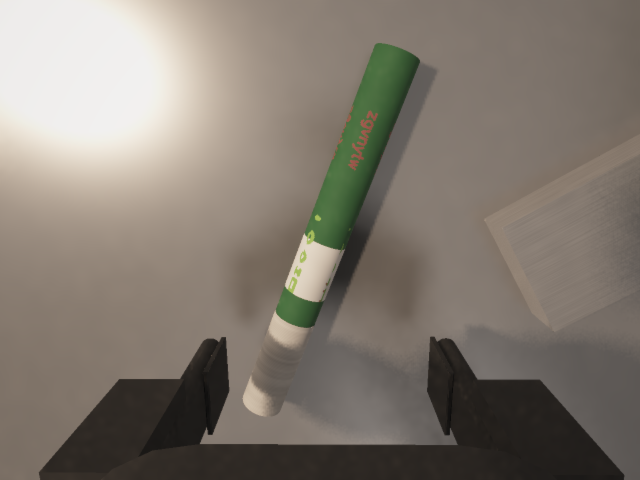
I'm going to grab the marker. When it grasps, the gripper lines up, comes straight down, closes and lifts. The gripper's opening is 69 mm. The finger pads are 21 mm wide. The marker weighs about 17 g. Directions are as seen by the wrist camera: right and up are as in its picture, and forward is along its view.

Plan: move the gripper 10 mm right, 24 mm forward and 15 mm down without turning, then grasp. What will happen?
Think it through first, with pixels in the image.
Open fingertips: (266, 384) and (439, 384)
Their height above the table: 7 mm
Way in: a finger hits the marker at (260, 410).
Answer: A finger hits the marker on the way in.
